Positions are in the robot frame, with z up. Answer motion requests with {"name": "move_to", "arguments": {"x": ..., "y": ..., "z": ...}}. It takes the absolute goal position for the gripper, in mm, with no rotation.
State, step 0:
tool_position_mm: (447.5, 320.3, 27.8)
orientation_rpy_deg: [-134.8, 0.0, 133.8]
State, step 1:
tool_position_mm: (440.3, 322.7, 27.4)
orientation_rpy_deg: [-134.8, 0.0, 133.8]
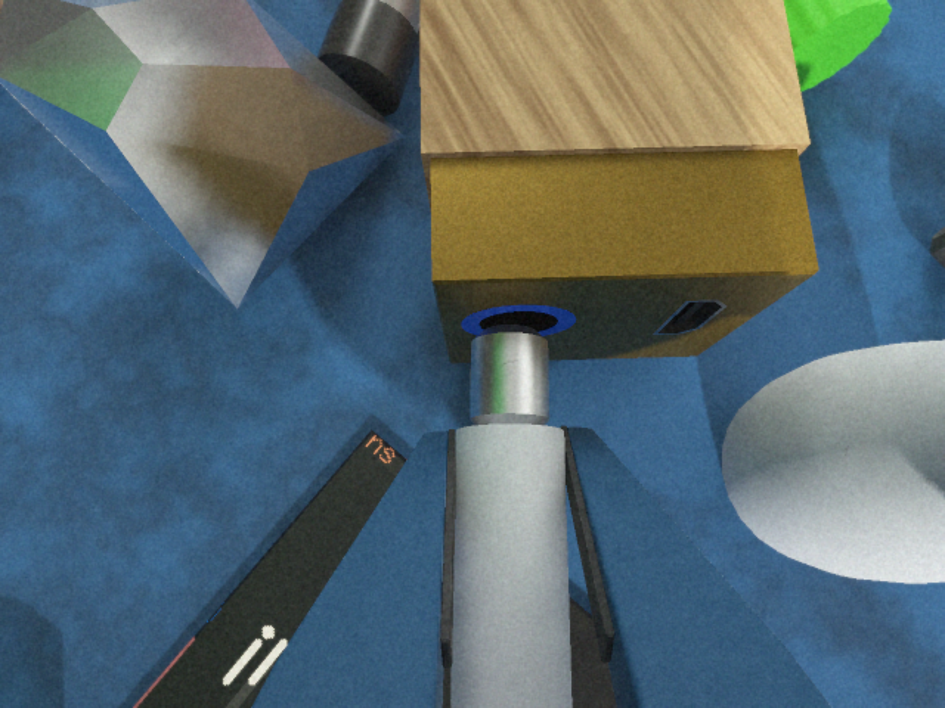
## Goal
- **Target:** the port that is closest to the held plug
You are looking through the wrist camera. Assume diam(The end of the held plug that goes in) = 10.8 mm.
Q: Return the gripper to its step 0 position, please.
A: {"name": "move_to", "arguments": {"x": 447.5, "y": 320.3, "z": 27.8}}
